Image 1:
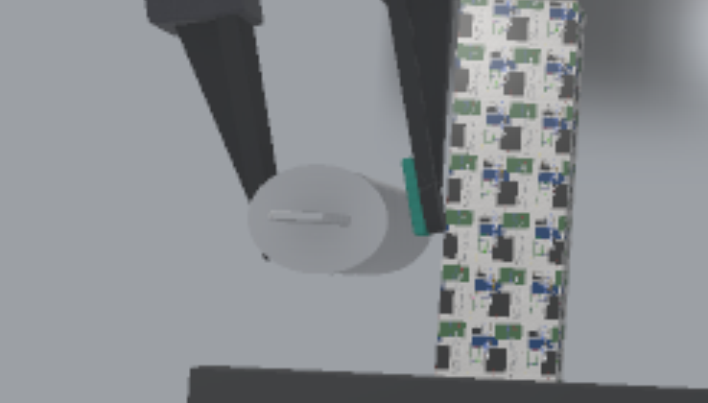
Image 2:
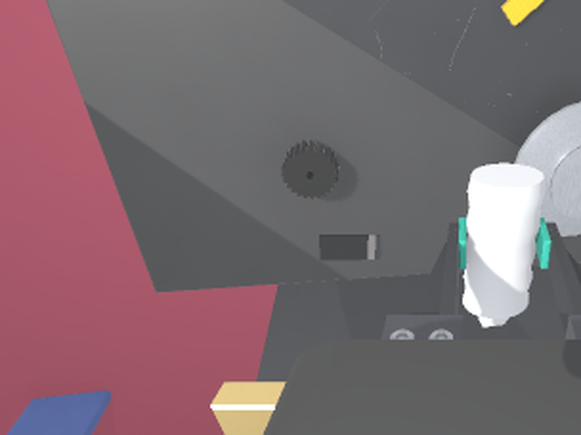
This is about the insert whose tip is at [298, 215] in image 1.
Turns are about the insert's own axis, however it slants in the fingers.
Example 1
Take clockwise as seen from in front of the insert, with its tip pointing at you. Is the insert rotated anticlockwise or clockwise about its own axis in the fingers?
Clockwise

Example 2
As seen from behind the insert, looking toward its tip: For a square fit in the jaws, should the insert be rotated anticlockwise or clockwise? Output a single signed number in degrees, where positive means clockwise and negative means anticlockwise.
13

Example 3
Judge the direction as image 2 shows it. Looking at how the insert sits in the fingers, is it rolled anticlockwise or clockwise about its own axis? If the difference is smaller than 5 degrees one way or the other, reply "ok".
Anticlockwise

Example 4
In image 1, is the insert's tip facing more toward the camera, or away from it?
Toward

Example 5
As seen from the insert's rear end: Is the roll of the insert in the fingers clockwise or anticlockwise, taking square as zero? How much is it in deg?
13 degrees anticlockwise
